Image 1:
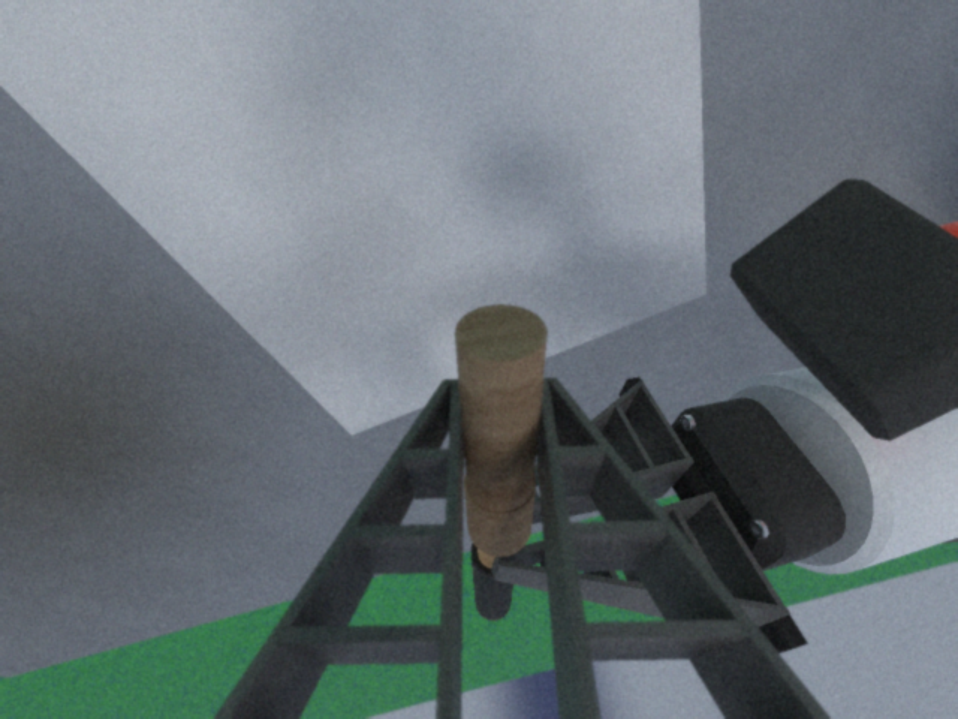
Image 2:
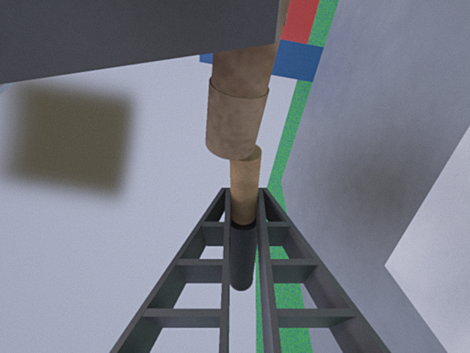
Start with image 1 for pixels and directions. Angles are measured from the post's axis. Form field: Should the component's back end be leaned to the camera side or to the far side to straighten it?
The back end should be leaned 9° to the camera side.
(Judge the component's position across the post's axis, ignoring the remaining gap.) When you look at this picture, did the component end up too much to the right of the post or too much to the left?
right
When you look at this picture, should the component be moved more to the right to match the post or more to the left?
left
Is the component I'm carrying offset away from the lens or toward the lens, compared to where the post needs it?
It's offset toward the lens.
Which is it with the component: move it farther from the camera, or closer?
Move it farther from the camera, 4.5 mm.
